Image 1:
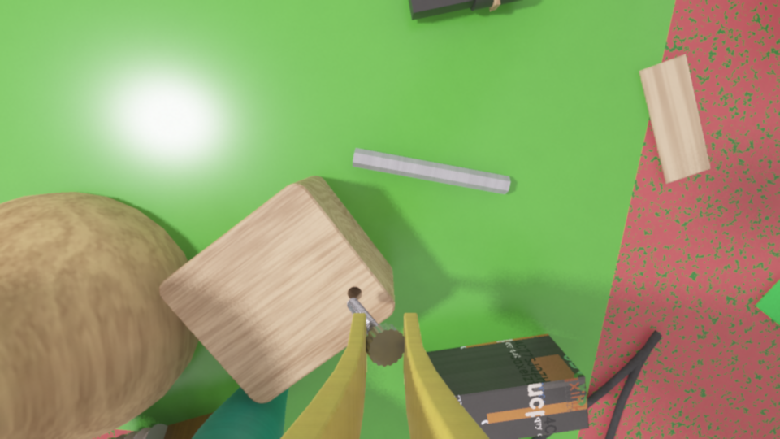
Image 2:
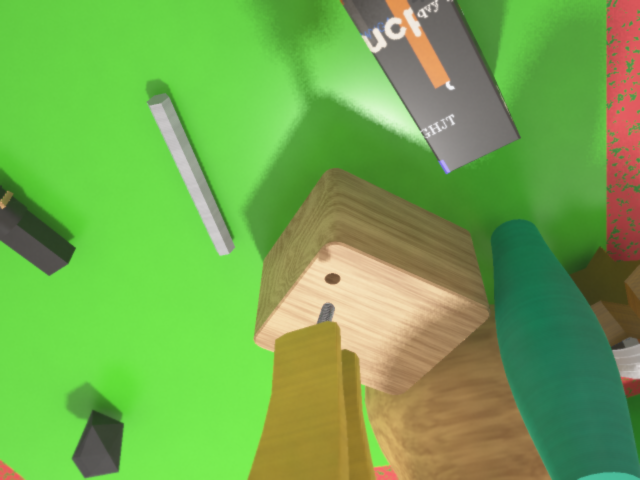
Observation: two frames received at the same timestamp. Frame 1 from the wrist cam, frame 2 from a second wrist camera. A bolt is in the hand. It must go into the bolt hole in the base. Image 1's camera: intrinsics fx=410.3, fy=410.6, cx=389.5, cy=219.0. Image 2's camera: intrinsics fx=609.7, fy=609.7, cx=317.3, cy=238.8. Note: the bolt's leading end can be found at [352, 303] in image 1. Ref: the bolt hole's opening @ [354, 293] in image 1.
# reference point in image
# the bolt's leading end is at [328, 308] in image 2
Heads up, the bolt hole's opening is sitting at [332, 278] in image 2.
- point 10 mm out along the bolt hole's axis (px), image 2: [332, 302]
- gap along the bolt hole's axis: 12 mm

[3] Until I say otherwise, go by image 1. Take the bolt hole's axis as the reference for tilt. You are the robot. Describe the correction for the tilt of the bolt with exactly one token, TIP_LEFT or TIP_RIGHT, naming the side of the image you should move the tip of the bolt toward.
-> TIP_RIGHT

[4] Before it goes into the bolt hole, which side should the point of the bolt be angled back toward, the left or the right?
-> It should be angled back toward the right.
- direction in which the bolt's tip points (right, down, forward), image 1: [-0.36, -0.16, 0.92]
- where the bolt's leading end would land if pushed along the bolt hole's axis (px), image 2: [328, 279]
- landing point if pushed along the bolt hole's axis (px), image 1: [355, 290]
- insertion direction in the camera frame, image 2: [0.02, -0.65, 0.76]

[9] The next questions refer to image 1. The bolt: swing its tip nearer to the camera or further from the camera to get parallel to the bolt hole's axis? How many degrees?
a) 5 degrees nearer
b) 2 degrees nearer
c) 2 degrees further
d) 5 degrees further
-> a

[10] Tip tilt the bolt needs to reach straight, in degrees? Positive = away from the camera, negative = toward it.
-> -5°

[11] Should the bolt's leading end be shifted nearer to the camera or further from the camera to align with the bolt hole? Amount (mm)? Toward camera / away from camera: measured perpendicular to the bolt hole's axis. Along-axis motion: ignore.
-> 1 mm further
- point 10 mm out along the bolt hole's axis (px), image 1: [352, 304]
